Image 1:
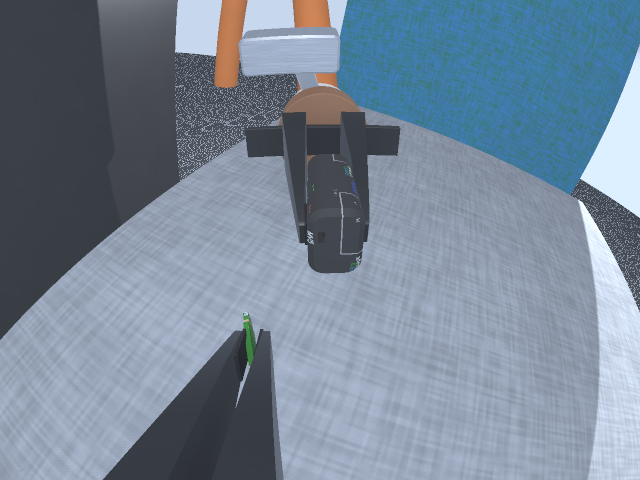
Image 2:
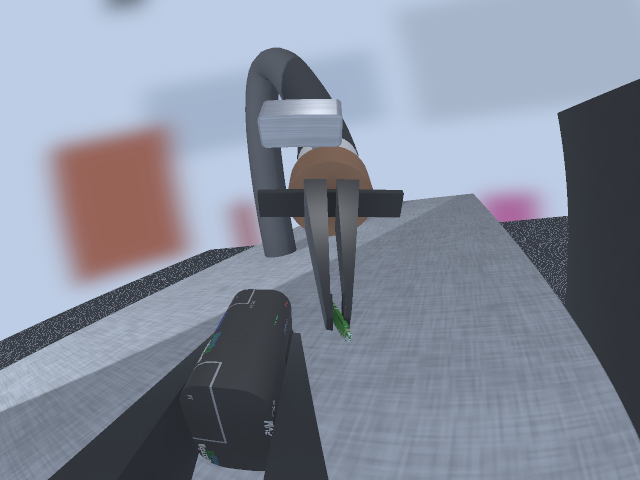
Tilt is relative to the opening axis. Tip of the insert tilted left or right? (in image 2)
Right

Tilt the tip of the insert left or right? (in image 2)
Left

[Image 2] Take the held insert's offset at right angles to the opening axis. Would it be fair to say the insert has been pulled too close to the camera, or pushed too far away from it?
pushed

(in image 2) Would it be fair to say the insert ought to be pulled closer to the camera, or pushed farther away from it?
pulled

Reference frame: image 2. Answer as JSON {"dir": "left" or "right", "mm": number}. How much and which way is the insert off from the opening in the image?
{"dir": "right", "mm": 27.9}
